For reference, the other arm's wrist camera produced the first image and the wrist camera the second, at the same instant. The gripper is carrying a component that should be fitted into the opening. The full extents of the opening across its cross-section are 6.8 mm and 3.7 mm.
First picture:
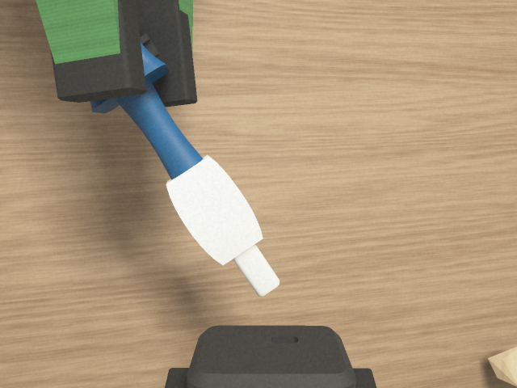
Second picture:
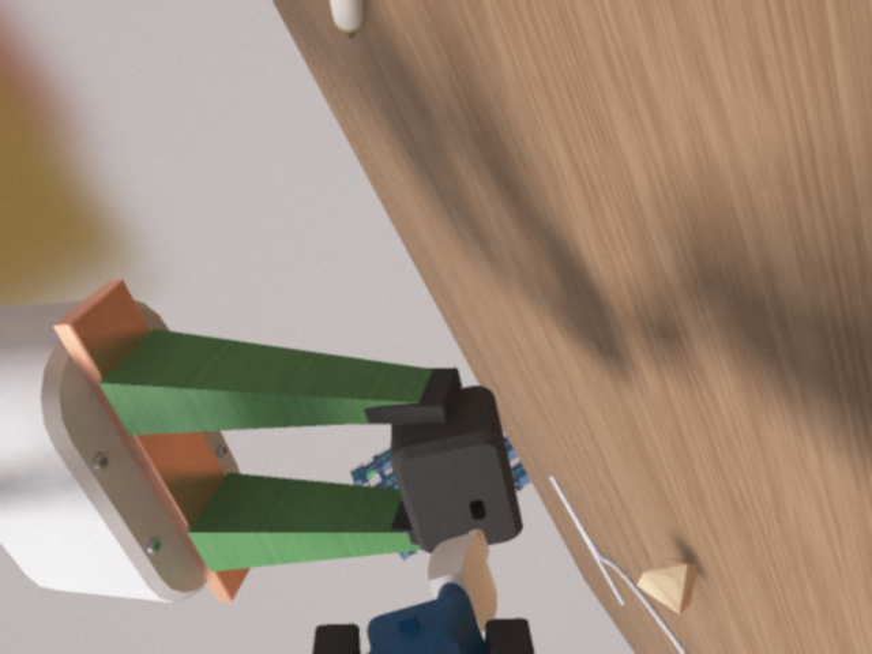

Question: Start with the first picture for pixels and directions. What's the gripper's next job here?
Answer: Swing the component's tail end 32° right and 9° away from the camera, pivoting on its tip. Twist it 9° clockwise, as seen from its tail end. Shift the component 3.8 mm right. Then slide it straight in.

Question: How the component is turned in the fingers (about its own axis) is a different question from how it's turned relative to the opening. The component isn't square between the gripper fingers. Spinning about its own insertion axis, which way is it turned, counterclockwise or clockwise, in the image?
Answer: counterclockwise
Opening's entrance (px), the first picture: (284, 339)
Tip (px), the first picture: (269, 288)
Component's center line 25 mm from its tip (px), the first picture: (213, 207)
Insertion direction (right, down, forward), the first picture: [0.00, 0.99, 0.14]
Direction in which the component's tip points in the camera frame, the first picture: [0.53, 0.82, 0.22]
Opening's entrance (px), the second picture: (478, 510)
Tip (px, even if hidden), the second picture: (479, 542)
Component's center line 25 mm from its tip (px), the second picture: (463, 583)
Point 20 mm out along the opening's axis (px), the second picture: (487, 576)
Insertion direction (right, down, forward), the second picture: [-0.05, -0.52, 0.85]
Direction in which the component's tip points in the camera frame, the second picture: [0.18, -0.02, 0.98]
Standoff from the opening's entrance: 13.5 mm
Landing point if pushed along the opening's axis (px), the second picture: (473, 499)
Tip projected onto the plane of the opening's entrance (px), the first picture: (269, 339)

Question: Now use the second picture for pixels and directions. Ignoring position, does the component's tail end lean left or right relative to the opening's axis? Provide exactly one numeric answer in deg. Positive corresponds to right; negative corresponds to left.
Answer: -9

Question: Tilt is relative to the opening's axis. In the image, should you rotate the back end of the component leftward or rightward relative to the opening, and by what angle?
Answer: Rightward, 9°
